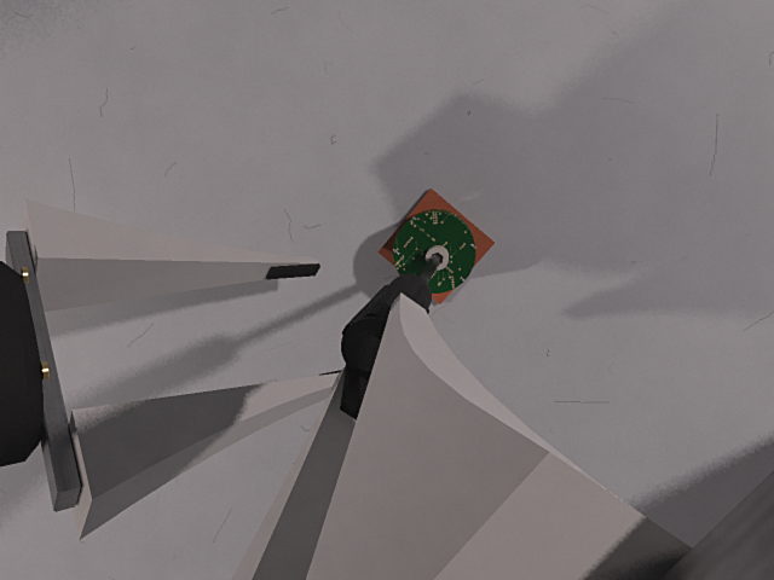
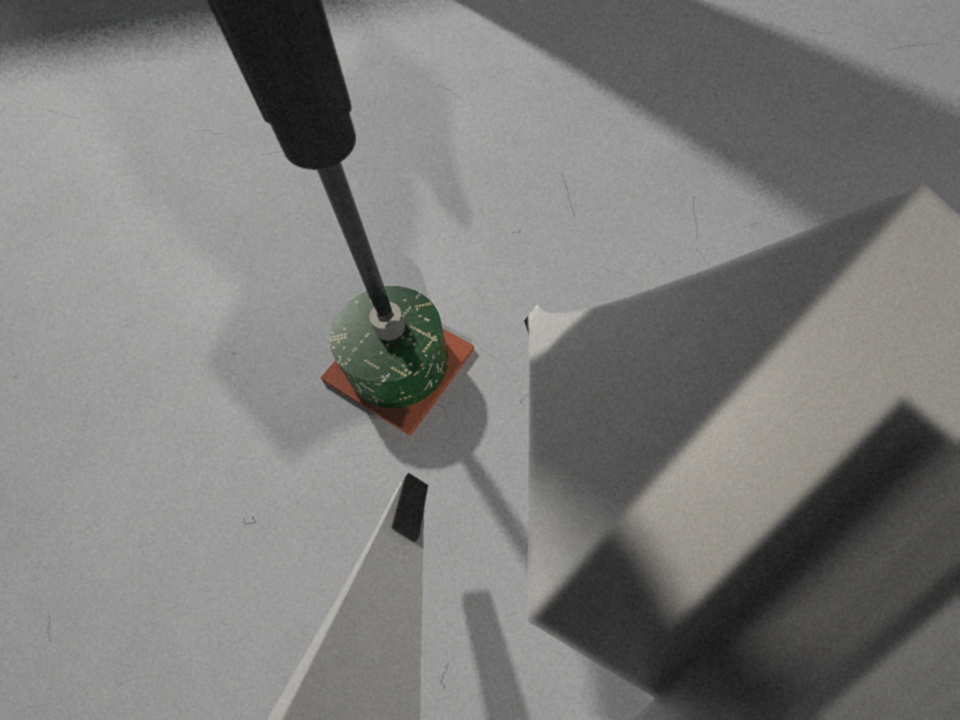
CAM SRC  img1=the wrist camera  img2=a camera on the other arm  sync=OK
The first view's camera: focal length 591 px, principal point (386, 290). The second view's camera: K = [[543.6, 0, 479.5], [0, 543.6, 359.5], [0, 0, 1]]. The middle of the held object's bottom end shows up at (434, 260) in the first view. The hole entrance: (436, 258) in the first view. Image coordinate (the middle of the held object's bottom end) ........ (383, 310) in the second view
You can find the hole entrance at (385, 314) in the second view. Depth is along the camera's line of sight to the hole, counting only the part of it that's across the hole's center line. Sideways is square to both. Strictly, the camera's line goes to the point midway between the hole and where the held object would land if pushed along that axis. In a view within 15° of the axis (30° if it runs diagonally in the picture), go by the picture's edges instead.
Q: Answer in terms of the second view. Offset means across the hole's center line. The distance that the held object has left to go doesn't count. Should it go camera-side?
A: No.
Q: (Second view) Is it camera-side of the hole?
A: Yes.
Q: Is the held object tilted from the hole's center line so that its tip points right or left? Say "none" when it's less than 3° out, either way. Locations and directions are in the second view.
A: none
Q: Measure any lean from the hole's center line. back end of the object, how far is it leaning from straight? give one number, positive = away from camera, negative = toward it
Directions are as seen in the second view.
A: -5.0°
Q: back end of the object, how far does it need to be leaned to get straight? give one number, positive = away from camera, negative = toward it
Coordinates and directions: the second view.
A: +5.0°
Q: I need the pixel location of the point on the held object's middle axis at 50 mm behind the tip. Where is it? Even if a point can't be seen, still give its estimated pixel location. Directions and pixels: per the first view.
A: (417, 284)
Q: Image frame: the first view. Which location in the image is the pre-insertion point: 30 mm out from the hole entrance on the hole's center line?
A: (434, 269)
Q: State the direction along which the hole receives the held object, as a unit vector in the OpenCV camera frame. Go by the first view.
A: [0.11, -0.19, 0.97]
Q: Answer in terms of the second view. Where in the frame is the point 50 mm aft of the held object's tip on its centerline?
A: (342, 202)
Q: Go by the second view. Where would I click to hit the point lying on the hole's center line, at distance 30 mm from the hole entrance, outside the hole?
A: (361, 253)
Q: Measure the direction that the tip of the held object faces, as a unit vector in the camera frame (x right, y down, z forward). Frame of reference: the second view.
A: [0.02, 0.40, 0.91]
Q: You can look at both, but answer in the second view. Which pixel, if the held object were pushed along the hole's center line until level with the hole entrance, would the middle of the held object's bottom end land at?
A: (386, 317)
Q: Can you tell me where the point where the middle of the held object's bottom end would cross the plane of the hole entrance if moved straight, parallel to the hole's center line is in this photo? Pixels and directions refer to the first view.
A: (434, 259)
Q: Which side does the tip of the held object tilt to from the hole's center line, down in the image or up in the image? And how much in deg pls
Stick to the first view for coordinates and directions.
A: up, 1.4°
